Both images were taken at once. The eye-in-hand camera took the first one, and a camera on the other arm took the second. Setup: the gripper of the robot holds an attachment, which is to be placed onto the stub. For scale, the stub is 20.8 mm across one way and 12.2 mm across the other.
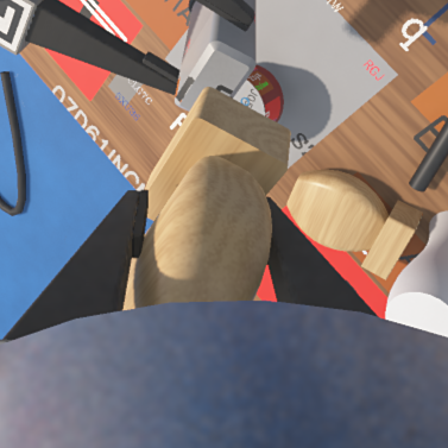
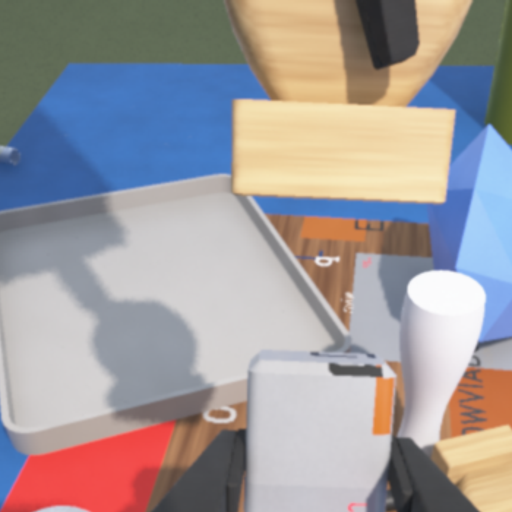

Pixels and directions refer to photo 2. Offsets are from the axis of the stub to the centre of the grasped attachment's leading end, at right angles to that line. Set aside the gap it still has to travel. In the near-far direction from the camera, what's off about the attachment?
It's too far from the camera.
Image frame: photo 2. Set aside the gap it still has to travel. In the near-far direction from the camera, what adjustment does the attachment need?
Move it nearer the camera.
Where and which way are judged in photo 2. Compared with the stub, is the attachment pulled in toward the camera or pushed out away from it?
Pushed out
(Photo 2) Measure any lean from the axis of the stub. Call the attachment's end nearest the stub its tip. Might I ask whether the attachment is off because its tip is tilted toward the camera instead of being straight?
No
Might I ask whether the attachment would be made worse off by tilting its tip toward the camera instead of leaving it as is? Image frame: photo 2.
No
